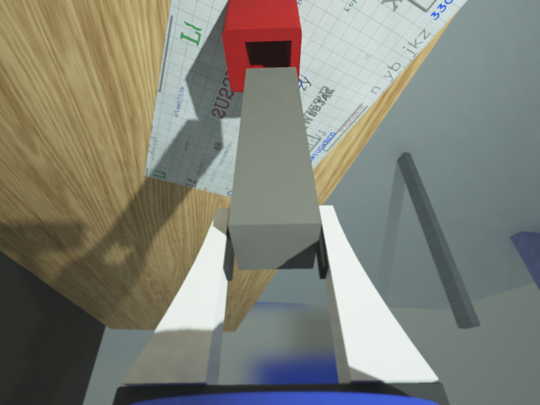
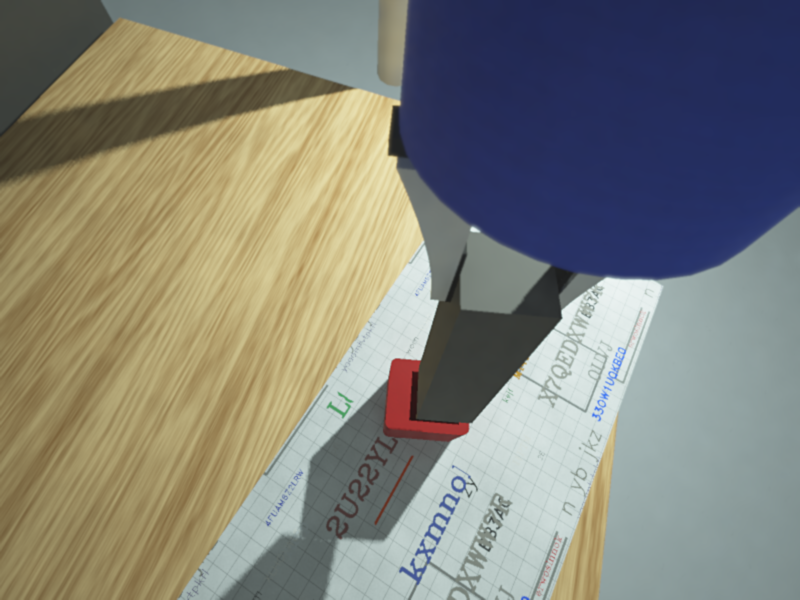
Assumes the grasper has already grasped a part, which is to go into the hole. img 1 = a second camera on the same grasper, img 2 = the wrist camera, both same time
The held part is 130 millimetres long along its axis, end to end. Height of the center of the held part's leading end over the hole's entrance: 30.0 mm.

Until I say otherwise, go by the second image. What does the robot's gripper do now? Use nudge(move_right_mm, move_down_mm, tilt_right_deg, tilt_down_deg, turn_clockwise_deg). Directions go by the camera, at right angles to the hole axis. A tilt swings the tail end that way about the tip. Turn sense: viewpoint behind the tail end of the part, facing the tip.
nudge(-1.3, -3.4, 0, 8, 0)
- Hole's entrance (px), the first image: (268, 64)
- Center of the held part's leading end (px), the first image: (271, 91)
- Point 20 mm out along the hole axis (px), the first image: (269, 79)
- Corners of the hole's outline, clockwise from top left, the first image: (244, 41), (291, 40), (289, 83), (248, 84)
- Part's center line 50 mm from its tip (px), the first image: (272, 132)
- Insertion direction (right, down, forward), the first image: [-0.01, -0.83, 0.56]
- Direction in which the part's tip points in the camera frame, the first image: [-0.01, -0.75, 0.66]
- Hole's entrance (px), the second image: (434, 397)
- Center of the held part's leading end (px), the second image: (444, 394)
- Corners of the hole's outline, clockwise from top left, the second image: (412, 371), (459, 375), (458, 424), (409, 420)
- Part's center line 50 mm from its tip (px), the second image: (460, 362)
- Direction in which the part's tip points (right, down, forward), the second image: [-0.07, 0.52, 0.85]
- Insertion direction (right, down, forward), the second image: [-0.07, 0.40, 0.92]
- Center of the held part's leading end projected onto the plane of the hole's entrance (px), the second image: (437, 402)
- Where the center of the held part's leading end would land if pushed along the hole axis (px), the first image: (270, 68)
